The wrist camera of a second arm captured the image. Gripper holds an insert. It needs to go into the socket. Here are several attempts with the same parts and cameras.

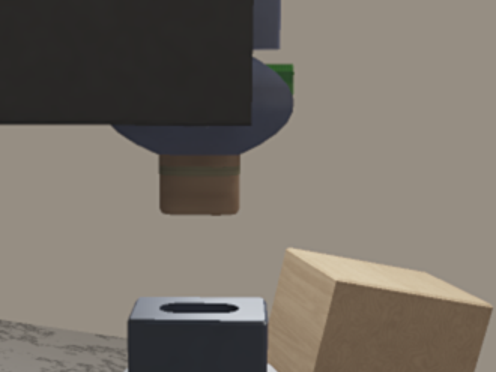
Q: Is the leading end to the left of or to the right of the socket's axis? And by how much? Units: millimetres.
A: 0.0 mm
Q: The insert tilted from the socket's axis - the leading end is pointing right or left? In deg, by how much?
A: 0°
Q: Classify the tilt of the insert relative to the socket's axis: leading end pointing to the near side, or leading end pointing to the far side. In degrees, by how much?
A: 0°
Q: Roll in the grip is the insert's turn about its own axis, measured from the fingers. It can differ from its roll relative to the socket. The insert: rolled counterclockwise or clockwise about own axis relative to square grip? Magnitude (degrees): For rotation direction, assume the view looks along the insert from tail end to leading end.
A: 0°
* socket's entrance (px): (199, 307)
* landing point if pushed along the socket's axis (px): (199, 307)
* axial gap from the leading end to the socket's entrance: 10.6 mm

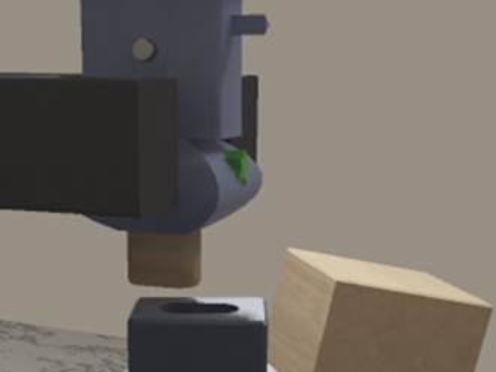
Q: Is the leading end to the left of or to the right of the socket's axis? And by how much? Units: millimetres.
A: left, 4.0 mm
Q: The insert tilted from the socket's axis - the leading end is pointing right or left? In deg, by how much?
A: 0°
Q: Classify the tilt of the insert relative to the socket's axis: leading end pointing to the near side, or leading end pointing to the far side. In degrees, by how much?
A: 0°
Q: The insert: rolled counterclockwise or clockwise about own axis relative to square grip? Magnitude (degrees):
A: counterclockwise, 2°
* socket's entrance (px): (199, 307)
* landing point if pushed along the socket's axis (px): (164, 294)
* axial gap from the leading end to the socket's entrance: 1.4 mm

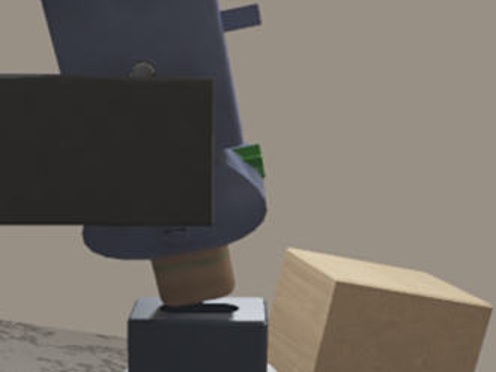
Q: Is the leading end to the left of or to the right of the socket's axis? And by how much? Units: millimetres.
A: left, 0.1 mm
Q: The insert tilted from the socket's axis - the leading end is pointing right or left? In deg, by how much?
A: right, 12°
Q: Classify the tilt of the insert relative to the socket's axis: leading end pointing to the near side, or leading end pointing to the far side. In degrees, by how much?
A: far side, 12°
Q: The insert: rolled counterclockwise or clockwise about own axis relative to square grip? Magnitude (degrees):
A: clockwise, 1°
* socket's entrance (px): (199, 307)
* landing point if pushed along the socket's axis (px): (198, 303)
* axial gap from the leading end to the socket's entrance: 1.2 mm

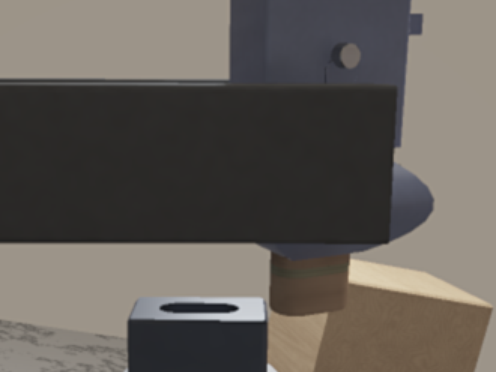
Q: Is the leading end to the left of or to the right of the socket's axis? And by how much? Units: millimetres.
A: right, 11.7 mm
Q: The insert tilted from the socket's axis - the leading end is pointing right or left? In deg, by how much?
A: 0°
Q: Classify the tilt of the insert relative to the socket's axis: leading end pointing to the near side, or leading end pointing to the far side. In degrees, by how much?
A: far side, 4°
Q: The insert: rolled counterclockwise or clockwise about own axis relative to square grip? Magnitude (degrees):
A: counterclockwise, 29°
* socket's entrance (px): (199, 307)
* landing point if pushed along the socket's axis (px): (307, 317)
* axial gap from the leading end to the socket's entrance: 1.1 mm

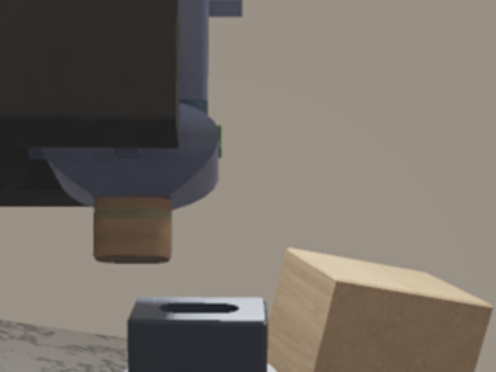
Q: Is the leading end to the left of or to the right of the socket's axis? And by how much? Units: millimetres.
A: left, 7.3 mm
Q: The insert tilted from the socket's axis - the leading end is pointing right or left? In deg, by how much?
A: left, 1°
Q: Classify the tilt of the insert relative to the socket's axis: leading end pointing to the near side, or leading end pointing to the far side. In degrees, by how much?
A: near side, 22°
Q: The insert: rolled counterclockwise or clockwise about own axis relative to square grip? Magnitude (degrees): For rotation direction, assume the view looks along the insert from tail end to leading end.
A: 0°
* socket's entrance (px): (199, 307)
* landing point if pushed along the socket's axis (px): (133, 306)
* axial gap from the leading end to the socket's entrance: 5.3 mm

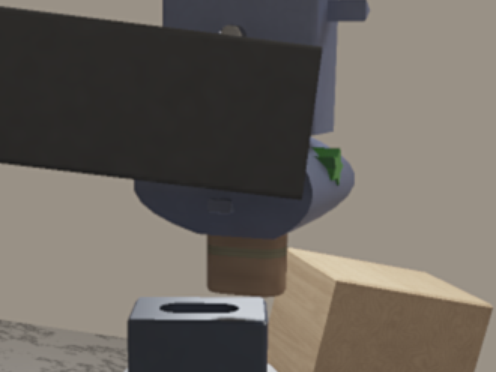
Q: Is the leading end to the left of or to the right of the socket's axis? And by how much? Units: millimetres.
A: right, 5.1 mm
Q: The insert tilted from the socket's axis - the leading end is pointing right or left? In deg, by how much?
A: 0°
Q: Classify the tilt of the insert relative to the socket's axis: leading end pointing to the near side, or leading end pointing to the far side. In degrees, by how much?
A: 0°
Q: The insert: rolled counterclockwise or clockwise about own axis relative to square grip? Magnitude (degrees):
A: clockwise, 22°
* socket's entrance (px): (199, 307)
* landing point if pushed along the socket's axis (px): (245, 313)
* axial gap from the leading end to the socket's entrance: 2.5 mm

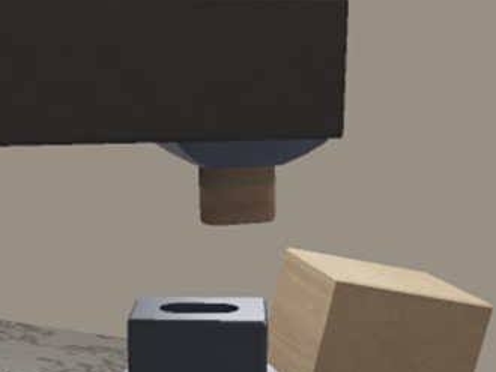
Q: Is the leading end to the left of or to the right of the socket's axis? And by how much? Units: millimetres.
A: right, 4.2 mm
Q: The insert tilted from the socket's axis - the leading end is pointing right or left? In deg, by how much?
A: right, 2°
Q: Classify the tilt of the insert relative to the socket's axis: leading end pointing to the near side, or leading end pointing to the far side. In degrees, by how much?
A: 0°
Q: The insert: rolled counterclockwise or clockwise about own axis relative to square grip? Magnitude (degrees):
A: clockwise, 2°
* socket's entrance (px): (199, 307)
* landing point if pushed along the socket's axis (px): (236, 296)
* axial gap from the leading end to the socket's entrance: 8.8 mm

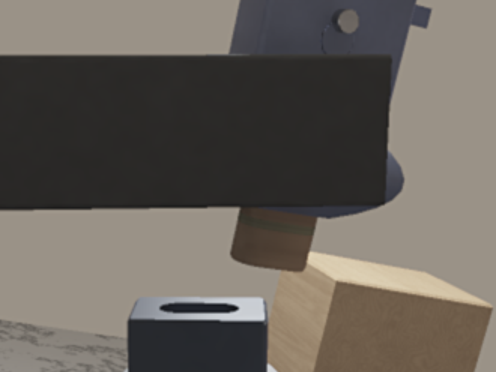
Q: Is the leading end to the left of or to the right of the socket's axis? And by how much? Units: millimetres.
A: right, 7.4 mm
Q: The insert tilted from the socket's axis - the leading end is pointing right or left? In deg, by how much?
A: left, 12°
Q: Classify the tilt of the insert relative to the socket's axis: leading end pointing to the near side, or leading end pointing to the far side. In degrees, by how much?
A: 0°
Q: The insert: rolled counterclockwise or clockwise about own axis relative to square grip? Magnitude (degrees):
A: counterclockwise, 19°
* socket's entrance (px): (199, 307)
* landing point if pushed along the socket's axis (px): (266, 308)
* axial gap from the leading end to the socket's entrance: 5.0 mm
